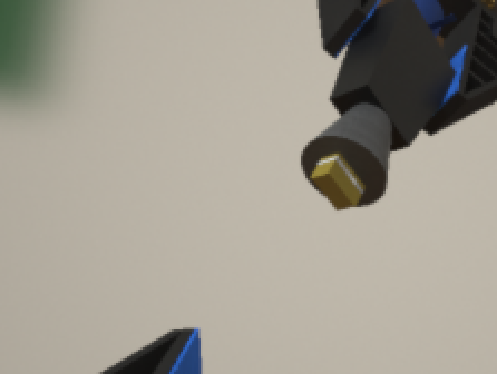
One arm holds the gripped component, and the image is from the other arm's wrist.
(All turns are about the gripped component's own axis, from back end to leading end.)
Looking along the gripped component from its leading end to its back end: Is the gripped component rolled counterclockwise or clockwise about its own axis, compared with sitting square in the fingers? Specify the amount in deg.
21 deg clockwise
